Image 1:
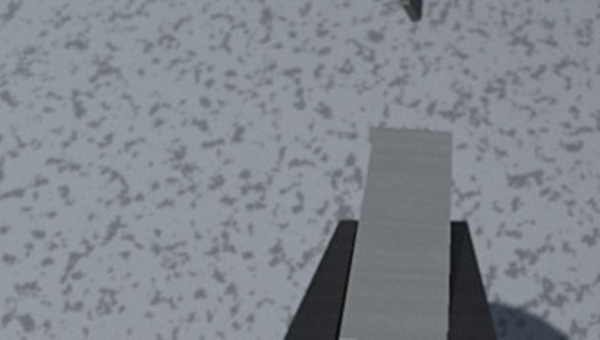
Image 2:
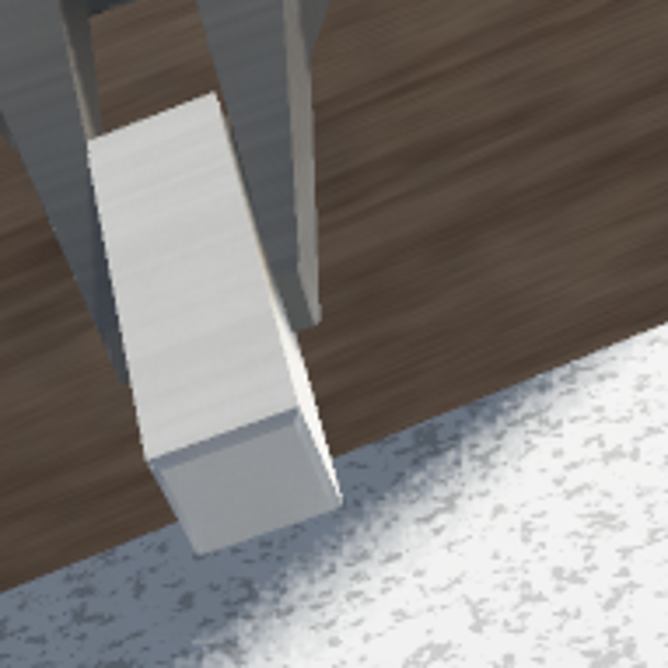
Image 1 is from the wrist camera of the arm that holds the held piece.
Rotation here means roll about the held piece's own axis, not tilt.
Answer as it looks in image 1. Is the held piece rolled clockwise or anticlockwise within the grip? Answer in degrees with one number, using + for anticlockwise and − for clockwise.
-4
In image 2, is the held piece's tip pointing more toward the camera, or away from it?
toward
